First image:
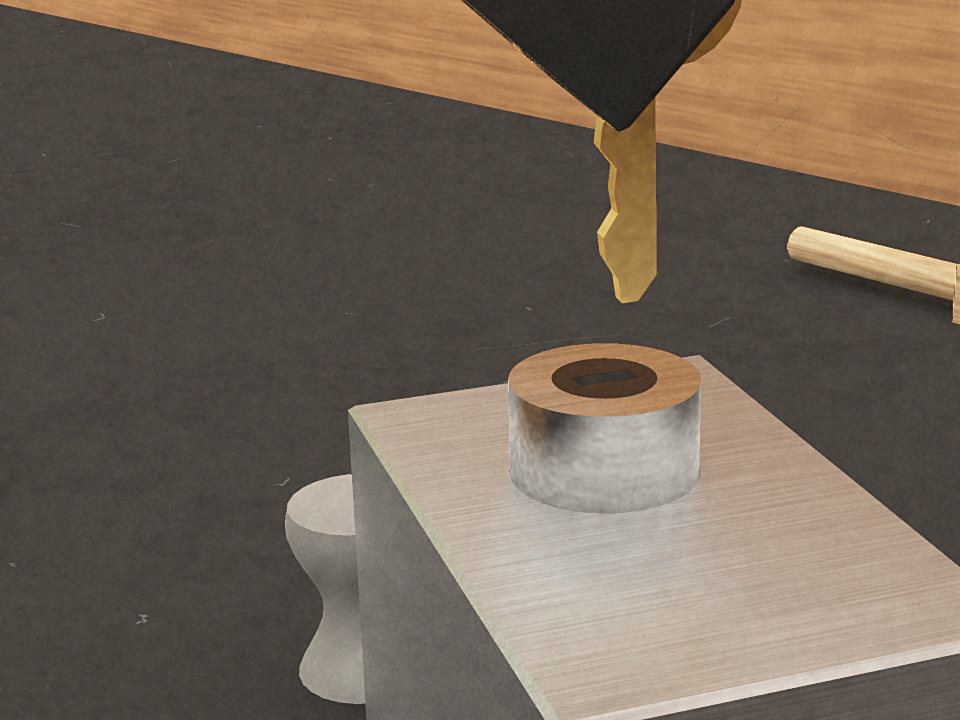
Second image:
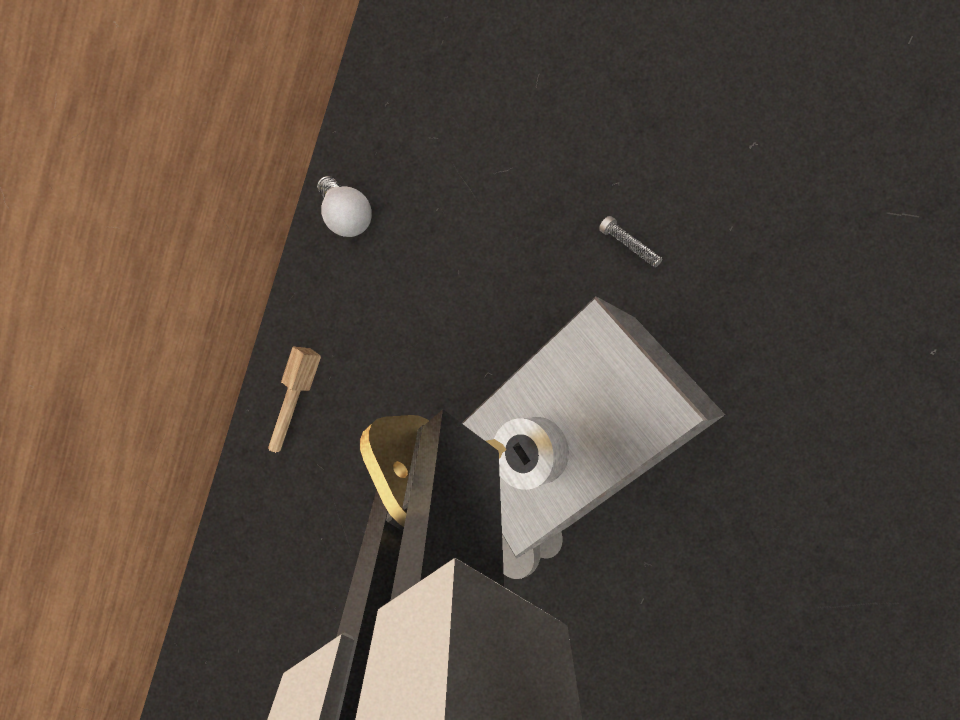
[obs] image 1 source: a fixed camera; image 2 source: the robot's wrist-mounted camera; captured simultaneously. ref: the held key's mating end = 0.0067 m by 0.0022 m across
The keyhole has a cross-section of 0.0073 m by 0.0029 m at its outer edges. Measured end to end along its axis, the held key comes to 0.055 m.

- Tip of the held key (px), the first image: (626, 298)
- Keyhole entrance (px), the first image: (604, 378)
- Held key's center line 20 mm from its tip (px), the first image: (624, 135)
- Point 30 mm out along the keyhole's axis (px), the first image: (604, 133)
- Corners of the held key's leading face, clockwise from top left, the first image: (615, 296), (631, 294), (638, 300), (621, 303)
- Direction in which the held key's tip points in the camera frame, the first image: [0.05, 0.91, 0.41]
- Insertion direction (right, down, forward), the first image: [0.03, 0.93, 0.37]
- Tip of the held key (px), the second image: (502, 449)
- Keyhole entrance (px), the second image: (521, 453)
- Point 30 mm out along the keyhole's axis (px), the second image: (469, 465)
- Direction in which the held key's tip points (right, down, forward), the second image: [0.51, 0.08, 0.85]
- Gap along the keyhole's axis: 10 mm
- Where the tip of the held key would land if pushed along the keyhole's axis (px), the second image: (517, 446)
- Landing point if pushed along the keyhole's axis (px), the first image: (626, 375)
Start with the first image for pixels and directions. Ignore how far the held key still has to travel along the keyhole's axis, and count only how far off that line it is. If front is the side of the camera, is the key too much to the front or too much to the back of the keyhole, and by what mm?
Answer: Too much to the back, 1 mm.
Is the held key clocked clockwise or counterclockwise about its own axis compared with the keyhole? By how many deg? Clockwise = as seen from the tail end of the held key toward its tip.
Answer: Clockwise, 3°
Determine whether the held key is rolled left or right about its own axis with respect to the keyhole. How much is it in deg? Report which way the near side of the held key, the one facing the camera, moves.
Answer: Left, 3°
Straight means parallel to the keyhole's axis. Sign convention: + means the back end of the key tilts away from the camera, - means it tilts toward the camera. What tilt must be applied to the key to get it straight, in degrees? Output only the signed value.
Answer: +2
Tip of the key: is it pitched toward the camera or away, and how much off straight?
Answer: Away, 2°
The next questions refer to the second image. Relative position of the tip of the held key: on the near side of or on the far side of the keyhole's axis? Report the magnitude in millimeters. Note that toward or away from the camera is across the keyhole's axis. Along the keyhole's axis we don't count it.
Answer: Far side, 1 mm
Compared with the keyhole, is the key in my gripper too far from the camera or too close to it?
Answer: It's too far from the camera.
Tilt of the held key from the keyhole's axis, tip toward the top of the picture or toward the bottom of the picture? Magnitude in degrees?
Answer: Up, 1°
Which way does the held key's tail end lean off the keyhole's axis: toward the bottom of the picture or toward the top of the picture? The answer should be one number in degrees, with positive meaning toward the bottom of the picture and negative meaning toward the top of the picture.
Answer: 1
